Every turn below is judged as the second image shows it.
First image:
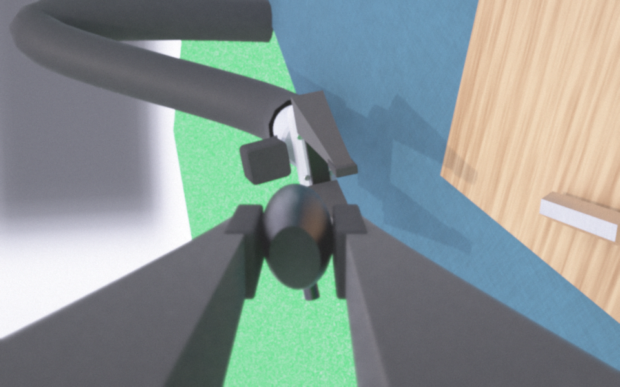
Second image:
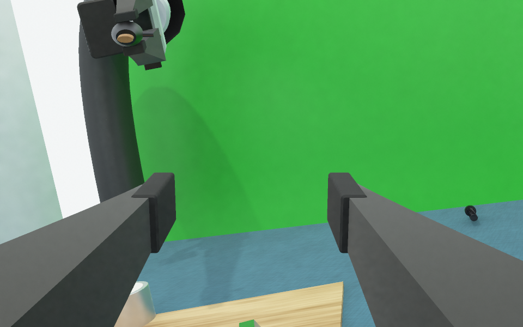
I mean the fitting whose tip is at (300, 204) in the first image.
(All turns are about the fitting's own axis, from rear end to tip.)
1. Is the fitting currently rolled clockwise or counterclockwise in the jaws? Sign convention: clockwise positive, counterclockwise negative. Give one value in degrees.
11
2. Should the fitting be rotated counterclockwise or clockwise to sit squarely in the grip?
counterclockwise
